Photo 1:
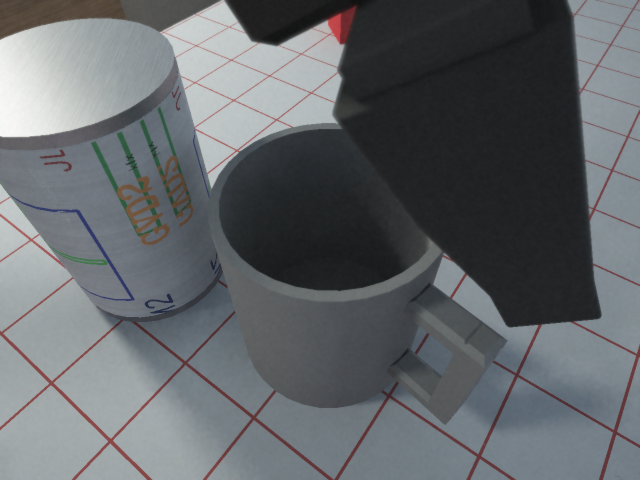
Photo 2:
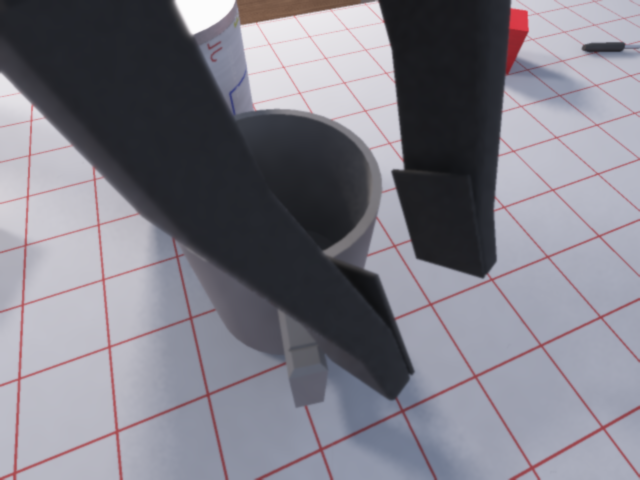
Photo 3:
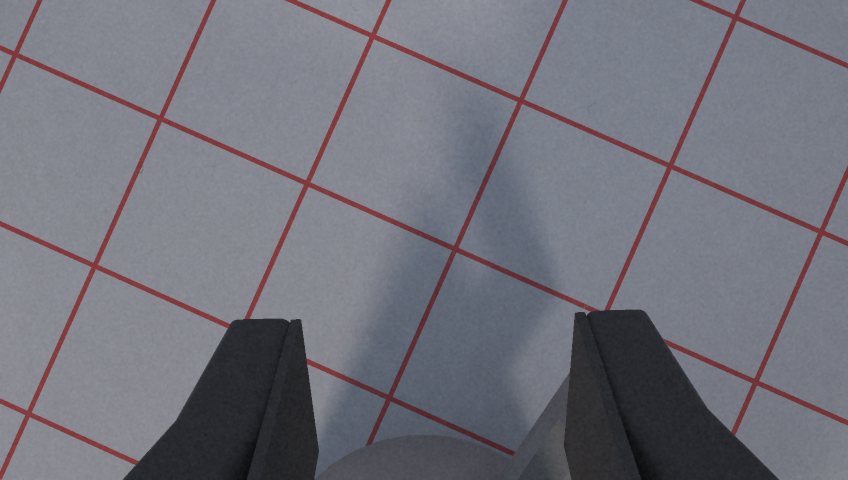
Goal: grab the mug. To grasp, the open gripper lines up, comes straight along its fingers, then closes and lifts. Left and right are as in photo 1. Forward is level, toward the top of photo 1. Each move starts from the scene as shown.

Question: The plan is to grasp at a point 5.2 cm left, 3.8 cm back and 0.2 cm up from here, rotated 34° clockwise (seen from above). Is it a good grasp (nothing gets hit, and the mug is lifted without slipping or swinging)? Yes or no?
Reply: No

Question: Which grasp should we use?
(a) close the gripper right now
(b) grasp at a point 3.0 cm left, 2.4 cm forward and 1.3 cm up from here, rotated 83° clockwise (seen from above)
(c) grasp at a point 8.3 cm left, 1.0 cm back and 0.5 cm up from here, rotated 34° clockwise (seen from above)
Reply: (c)

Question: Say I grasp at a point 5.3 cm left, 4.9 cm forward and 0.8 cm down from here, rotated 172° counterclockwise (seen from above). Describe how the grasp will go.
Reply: It's held firmly, and lifts cleanly.

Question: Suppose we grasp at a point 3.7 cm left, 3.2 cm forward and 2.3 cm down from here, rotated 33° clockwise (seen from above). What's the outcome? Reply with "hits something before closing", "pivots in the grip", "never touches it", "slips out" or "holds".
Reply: holds

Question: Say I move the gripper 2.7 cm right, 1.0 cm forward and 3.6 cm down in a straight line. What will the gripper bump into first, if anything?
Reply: Nothing

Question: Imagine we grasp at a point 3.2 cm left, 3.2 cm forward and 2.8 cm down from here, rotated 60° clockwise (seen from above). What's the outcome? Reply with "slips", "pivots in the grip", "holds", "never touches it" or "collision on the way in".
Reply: collision on the way in

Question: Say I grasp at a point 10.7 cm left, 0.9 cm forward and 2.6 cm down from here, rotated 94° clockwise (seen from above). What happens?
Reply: A finger hits the can on the way in.
